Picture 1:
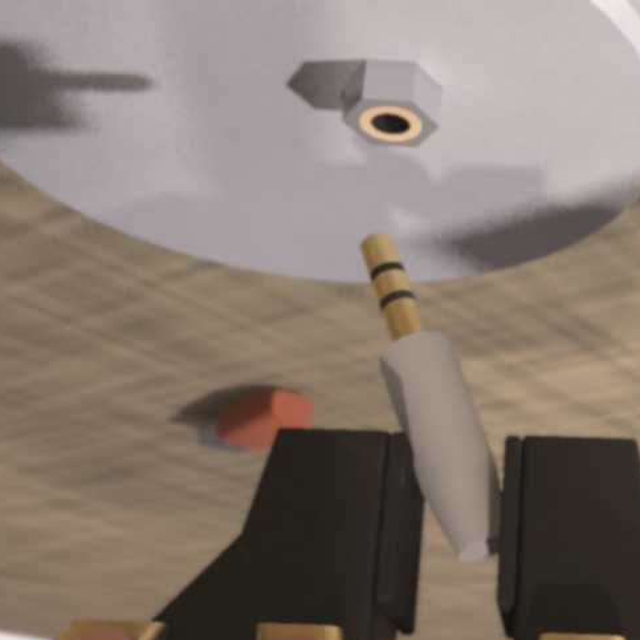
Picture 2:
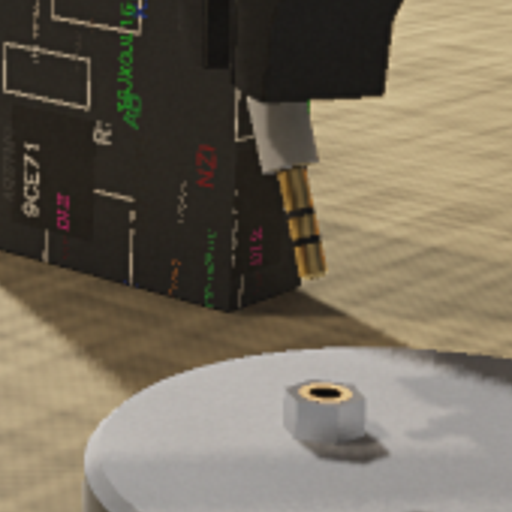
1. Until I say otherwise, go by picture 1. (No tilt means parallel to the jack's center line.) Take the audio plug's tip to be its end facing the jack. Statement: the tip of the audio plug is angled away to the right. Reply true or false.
false

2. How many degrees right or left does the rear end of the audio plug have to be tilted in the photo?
20° left.

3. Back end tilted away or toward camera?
toward

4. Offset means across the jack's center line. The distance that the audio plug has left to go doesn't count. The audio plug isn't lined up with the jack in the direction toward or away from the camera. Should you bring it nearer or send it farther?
Farther

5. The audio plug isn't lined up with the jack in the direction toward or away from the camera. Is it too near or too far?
Too near

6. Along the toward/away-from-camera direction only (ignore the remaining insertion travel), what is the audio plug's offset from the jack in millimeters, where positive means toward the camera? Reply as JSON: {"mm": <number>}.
{"mm": 2.2}
